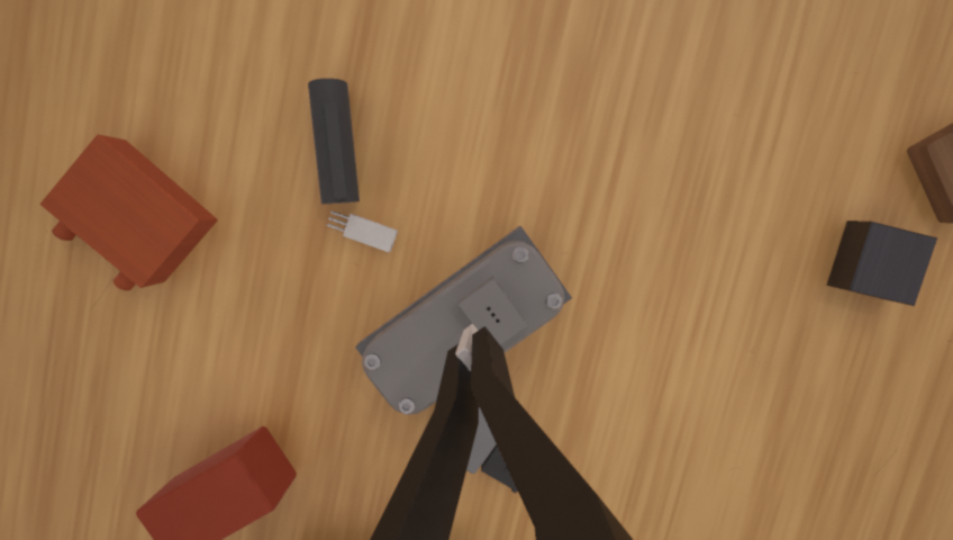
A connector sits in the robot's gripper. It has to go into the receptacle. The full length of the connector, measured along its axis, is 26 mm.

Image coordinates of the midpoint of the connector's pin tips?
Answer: (479, 328)
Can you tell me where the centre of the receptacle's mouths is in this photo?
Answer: (493, 315)
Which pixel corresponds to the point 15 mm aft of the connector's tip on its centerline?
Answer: (474, 347)
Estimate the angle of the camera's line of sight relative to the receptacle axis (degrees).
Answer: 13
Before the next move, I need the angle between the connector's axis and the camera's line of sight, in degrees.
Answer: 22
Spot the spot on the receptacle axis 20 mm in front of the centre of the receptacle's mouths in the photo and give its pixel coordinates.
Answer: (495, 329)
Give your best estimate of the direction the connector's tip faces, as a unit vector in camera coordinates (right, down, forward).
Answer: [0.09, -0.24, 0.97]
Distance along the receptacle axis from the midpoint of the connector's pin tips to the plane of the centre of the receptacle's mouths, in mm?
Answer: Unclear when looking along the axis: about 0 to 7 mm. A side view would settle it.
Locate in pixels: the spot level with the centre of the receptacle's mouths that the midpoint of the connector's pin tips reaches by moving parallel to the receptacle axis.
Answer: (479, 325)
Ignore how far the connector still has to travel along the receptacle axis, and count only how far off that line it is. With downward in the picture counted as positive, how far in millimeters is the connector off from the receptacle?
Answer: +3.5 mm
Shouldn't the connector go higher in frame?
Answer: Yes
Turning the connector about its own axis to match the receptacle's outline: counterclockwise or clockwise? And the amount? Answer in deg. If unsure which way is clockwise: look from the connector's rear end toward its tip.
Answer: 3° clockwise
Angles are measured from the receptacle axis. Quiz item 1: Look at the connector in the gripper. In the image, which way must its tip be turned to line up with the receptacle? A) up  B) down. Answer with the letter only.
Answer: B
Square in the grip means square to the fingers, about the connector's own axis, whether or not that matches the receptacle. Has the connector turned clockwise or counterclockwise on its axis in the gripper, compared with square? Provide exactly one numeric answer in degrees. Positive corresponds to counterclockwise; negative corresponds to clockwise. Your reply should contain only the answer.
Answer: 3
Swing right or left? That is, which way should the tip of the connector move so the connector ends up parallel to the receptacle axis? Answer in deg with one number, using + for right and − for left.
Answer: -6
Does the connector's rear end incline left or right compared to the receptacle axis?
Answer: Left
